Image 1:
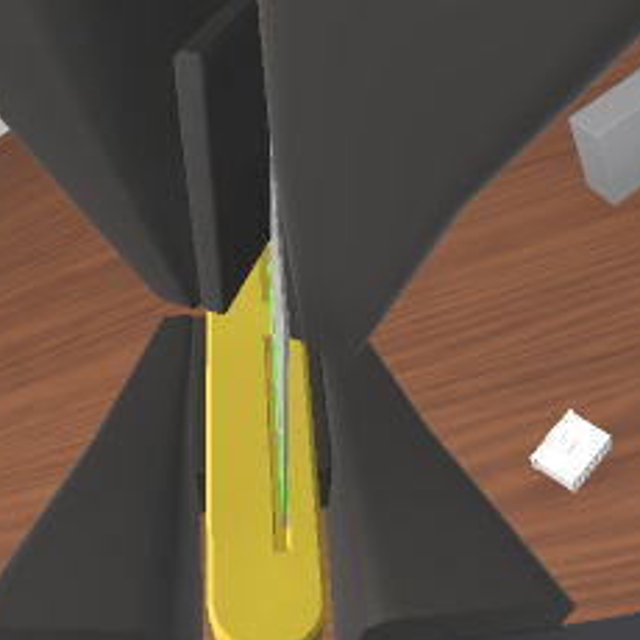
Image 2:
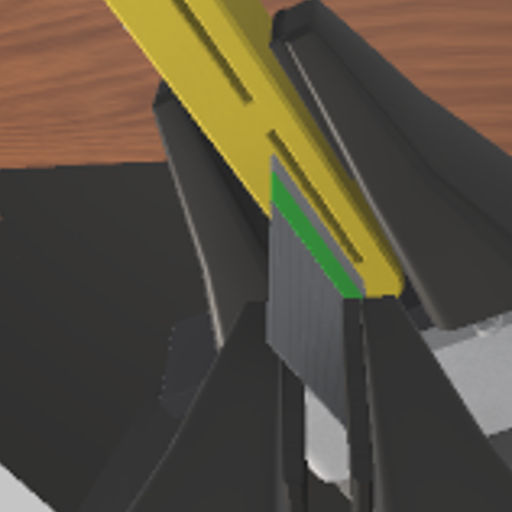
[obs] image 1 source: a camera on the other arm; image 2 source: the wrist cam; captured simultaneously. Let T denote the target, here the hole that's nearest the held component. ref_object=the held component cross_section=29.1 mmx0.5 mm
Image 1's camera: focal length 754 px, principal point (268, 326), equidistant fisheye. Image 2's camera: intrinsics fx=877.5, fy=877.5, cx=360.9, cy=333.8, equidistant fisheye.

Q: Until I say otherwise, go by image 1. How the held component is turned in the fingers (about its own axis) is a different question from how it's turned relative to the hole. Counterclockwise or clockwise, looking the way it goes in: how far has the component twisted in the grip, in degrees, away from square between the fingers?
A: counterclockwise, 26 degrees
